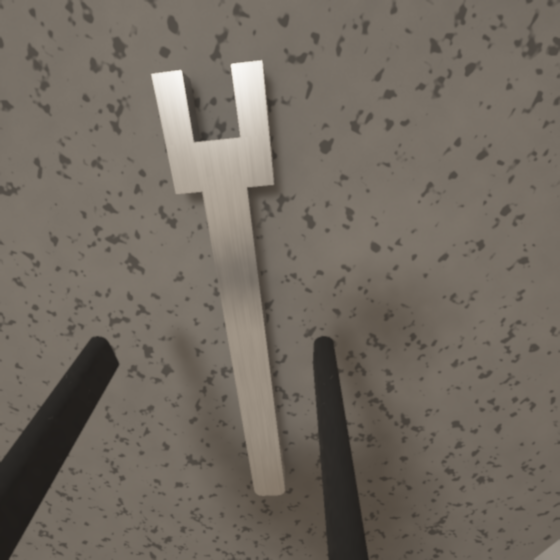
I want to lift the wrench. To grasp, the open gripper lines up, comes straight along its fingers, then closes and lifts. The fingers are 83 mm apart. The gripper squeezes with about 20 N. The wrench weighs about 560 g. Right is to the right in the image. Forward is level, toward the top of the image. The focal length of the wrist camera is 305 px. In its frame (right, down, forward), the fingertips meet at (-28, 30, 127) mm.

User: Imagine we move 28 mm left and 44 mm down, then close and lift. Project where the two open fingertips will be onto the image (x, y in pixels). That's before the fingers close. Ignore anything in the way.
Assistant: (108, 306) and (256, 306)

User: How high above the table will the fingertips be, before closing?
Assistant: 5 mm

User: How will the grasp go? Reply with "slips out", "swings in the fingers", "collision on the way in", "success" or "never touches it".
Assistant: collision on the way in
